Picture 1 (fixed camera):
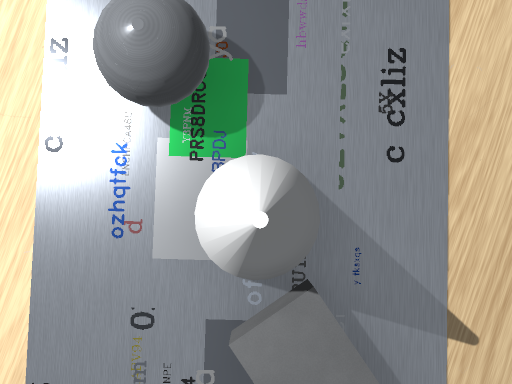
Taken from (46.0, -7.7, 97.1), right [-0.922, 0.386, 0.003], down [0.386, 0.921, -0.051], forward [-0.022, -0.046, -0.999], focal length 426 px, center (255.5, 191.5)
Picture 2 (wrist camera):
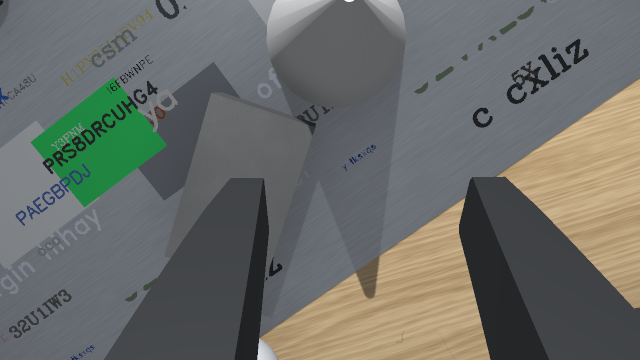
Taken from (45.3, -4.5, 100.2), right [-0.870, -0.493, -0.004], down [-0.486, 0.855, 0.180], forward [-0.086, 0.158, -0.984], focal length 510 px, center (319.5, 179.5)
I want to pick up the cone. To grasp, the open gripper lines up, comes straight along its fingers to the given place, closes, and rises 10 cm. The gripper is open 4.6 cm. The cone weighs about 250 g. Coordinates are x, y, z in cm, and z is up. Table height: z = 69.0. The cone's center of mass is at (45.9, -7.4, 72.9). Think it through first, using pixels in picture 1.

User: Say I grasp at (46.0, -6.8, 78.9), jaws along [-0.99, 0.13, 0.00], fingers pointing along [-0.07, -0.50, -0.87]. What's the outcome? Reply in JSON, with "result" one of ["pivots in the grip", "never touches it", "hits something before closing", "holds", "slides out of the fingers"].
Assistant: Open fingertips: (209, 245) and (313, 217)
Their height above the table: 9.9 cm
Way in: clear.
The fingers overlap it by 2.1 cm from their tips.
Width at the pads: 2.8 cm
Once gripped, the pads press on it about 15° from head-on.
Weight: about 250 g
Center of mass: (257, 217)
The pads can hold that.
Answer: {"result": "holds"}
